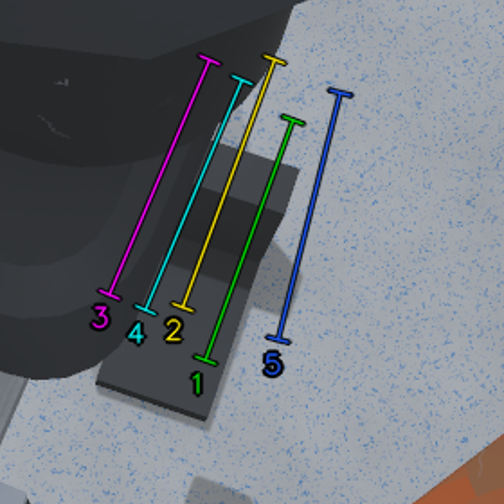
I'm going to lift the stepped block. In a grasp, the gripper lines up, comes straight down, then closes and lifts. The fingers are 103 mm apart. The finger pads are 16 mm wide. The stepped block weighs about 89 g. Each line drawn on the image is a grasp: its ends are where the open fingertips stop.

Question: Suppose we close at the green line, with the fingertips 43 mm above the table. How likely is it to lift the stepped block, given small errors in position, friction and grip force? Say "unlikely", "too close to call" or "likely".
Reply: likely
